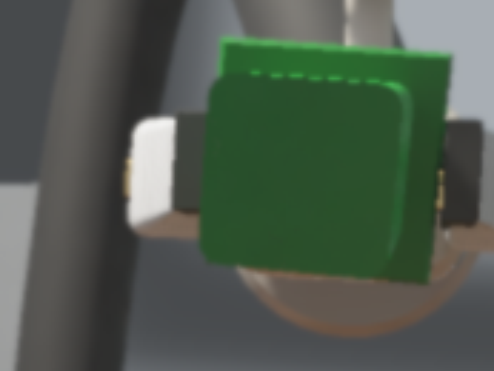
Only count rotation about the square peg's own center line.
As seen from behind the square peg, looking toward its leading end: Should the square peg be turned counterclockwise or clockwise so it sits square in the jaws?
clockwise
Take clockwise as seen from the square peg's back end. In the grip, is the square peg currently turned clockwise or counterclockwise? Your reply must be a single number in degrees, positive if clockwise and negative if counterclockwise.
-2.6
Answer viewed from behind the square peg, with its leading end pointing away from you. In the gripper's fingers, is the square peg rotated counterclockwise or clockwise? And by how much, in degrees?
counterclockwise, 2.6°
